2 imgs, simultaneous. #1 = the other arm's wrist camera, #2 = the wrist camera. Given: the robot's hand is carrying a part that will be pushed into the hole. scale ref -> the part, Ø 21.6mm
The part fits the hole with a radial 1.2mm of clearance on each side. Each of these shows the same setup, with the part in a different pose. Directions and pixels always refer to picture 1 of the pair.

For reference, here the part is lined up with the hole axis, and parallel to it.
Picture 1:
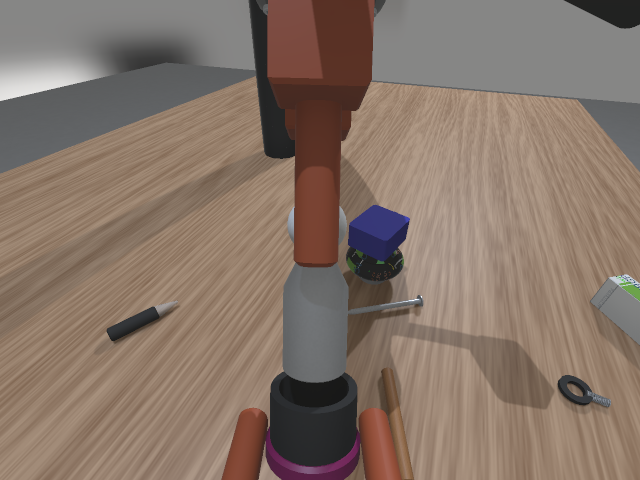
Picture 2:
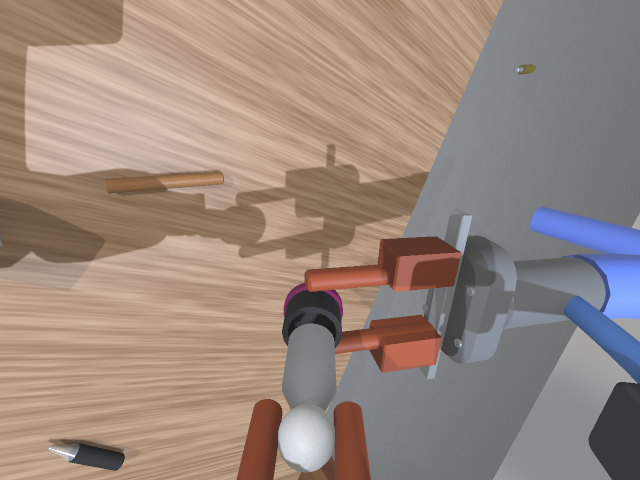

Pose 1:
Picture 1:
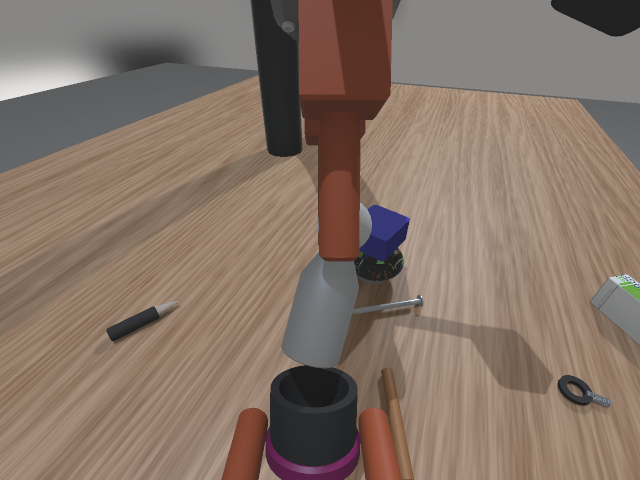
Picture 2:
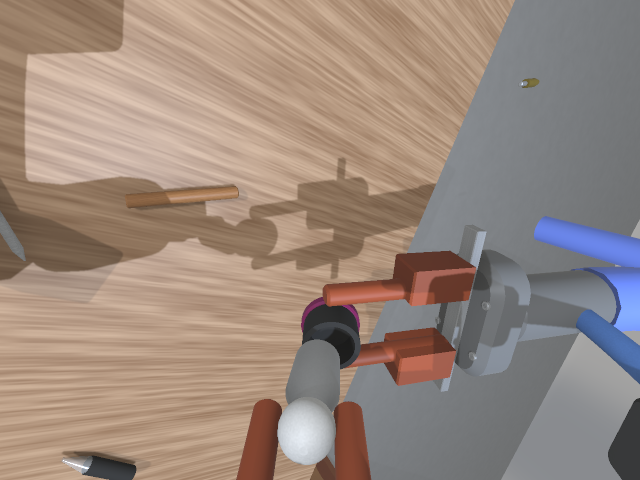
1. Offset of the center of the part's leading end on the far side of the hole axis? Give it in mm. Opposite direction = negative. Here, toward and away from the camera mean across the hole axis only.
6.7
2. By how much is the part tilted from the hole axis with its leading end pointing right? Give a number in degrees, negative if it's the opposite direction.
-14
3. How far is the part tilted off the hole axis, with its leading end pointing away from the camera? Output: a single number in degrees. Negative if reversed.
-4
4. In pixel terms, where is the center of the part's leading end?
x=309, y=354
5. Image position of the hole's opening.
x=314, y=385
